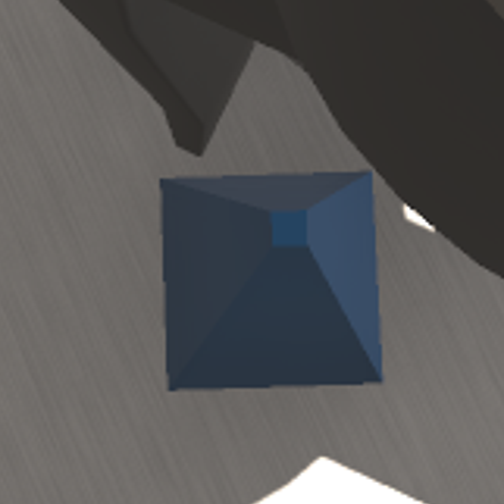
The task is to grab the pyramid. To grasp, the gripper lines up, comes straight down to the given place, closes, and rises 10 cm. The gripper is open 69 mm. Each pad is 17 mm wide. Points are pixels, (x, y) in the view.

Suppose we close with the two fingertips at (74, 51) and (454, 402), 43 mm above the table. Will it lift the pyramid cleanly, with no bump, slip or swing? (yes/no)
yes
